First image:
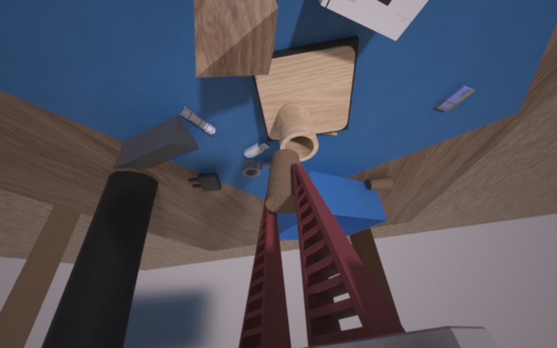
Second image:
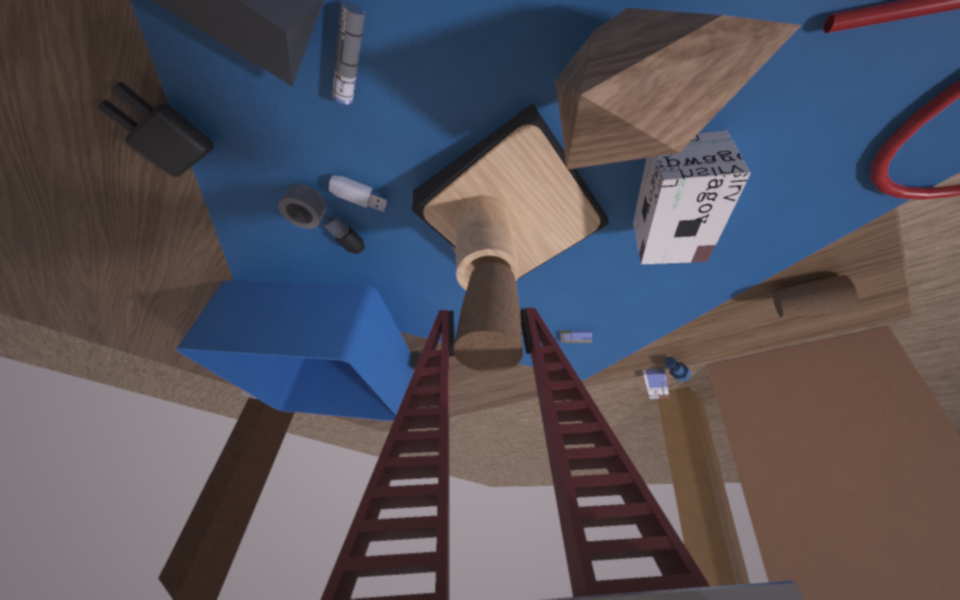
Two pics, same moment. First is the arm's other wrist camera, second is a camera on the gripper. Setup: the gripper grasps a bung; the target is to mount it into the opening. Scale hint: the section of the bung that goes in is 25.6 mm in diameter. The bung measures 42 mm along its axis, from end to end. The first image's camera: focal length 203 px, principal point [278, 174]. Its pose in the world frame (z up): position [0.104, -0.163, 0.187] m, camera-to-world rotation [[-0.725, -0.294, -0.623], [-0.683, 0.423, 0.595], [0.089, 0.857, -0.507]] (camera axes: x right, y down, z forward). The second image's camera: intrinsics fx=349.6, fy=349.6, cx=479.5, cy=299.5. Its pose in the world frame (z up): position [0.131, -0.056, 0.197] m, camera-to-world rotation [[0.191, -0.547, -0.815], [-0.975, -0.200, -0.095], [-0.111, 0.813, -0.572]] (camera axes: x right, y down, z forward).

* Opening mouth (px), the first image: [299, 147]
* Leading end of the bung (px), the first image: [285, 158]

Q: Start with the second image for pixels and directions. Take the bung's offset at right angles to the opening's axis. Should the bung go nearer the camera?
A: No

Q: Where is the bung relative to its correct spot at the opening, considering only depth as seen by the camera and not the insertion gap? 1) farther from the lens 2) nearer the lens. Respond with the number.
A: 2
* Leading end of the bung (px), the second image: [492, 280]
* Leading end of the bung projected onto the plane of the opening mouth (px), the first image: [283, 140]
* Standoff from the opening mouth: 23 mm
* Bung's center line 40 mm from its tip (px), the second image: [488, 349]
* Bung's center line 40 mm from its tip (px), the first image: [285, 202]

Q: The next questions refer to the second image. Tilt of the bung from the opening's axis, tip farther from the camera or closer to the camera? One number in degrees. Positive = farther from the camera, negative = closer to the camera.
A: 2

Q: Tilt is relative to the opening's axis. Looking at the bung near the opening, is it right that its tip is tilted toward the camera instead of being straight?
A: No

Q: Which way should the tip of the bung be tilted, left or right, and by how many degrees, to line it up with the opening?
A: Left, 7 degrees

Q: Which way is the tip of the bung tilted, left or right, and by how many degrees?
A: Right, 7 degrees
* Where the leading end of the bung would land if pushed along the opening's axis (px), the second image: [488, 249]
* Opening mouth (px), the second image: [488, 274]
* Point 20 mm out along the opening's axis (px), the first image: [302, 163]
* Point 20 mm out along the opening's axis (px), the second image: [490, 300]

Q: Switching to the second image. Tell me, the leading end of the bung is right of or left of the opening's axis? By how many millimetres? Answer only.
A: Right, 2 mm

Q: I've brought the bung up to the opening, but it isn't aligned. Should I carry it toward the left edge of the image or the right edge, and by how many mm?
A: The left edge, 2 mm

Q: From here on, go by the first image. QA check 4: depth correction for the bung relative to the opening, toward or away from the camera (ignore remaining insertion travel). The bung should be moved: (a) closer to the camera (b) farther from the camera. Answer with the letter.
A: b

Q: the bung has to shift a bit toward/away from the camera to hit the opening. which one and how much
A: away, 11 mm
